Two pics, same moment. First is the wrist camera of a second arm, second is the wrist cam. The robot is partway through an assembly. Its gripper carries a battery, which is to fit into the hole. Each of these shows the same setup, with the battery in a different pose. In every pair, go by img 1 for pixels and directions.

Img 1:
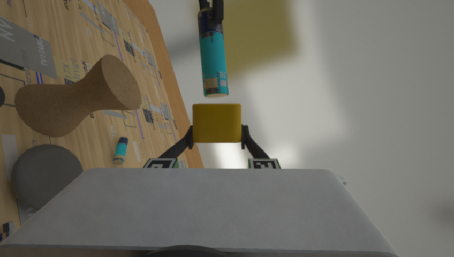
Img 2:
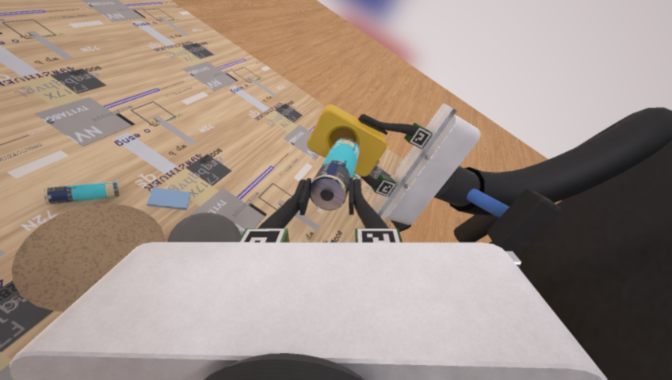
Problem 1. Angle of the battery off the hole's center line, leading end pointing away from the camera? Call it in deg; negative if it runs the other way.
-6
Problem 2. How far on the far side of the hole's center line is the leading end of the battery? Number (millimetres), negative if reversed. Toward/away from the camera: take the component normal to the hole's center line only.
-4.4
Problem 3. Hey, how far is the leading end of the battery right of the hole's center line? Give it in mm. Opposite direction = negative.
-3.0
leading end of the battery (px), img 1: (216, 95)

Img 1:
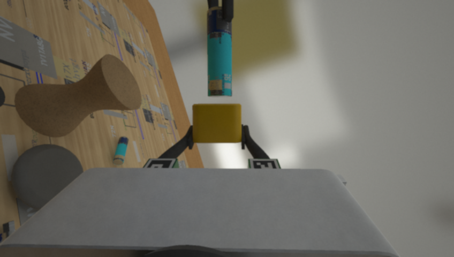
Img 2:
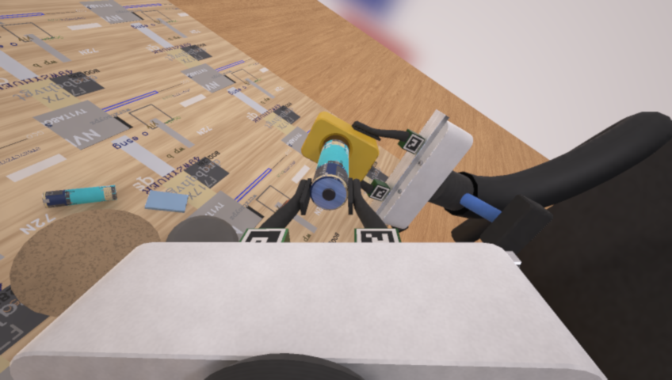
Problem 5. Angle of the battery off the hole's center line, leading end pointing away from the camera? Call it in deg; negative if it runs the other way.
0
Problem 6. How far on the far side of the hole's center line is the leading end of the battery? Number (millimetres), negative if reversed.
0.0
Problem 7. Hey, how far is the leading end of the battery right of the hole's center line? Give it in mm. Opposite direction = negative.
0.0
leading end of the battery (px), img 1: (219, 96)

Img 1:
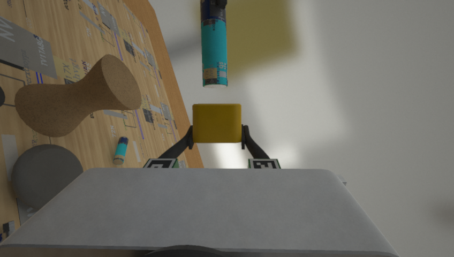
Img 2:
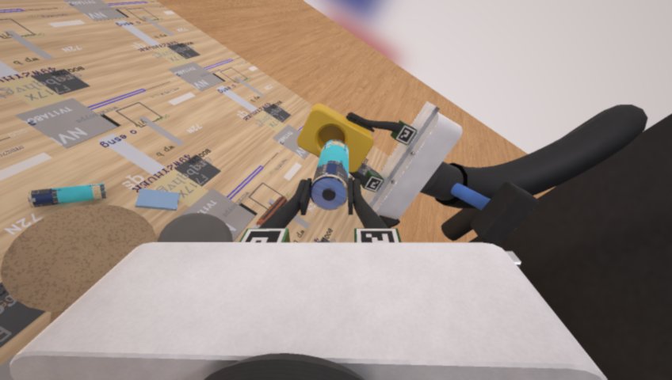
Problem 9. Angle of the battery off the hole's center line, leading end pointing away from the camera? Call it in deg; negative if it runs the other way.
-2
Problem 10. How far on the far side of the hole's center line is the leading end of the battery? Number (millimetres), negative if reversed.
-5.4
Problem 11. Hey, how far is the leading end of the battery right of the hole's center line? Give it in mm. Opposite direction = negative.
-3.9
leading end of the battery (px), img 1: (215, 86)

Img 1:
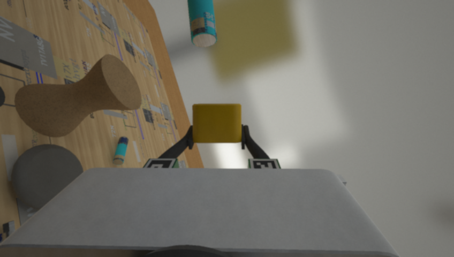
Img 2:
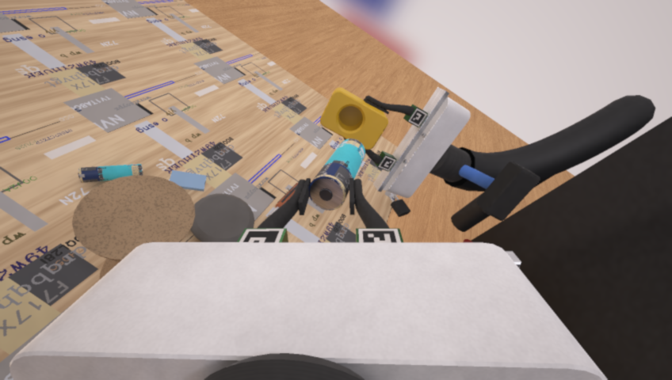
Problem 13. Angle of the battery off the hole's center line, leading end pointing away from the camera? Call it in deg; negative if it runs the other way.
-10
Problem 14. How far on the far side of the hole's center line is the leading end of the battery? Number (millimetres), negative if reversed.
-6.3
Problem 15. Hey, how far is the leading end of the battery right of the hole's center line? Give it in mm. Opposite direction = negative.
-12.5
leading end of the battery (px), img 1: (204, 40)

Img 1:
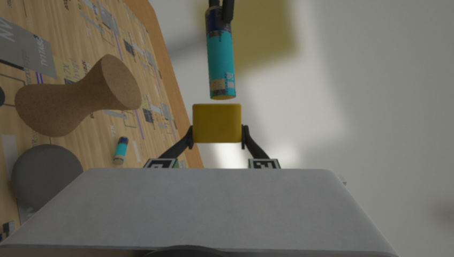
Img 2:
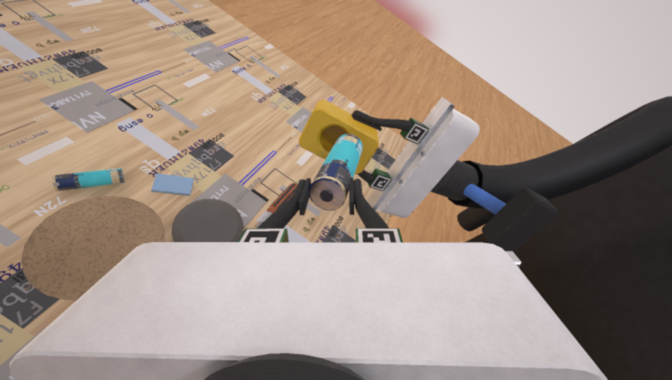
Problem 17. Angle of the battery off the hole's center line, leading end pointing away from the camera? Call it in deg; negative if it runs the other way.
-7
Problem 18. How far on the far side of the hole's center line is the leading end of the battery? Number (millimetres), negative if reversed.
-11.9
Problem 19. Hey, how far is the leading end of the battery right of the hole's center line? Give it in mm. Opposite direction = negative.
2.7
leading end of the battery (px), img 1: (223, 97)

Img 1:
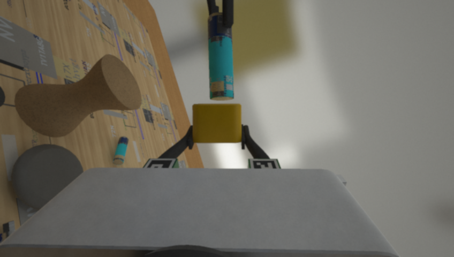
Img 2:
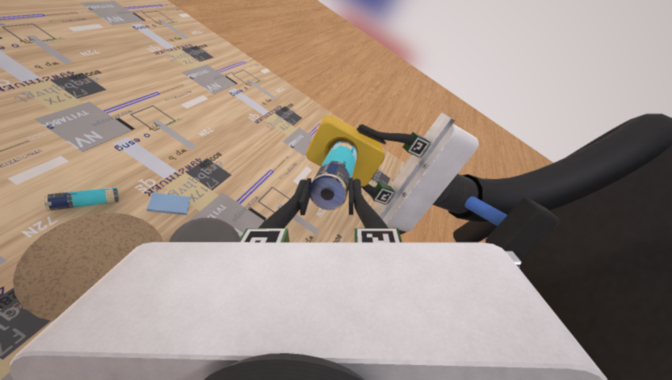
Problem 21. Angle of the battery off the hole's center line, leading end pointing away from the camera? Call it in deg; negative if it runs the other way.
-6
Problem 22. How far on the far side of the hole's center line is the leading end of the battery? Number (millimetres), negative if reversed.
-1.6
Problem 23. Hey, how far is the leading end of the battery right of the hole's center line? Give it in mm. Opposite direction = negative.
1.7
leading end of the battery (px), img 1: (221, 98)
